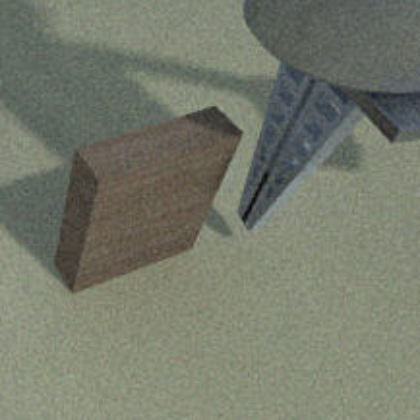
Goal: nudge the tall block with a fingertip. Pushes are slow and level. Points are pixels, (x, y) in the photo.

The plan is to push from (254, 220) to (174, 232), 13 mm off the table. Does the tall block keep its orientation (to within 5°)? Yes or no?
Yes
